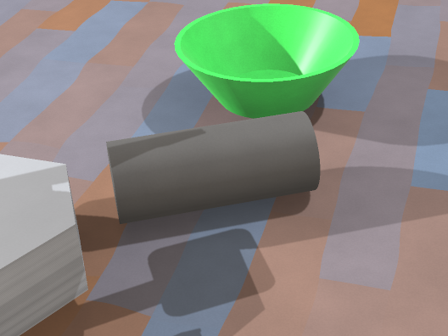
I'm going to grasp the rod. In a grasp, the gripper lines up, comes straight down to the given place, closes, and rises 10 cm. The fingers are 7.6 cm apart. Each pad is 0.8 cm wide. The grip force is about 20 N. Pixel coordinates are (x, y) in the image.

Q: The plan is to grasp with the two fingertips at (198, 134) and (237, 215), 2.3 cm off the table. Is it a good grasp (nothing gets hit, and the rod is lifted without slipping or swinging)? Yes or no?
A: Yes
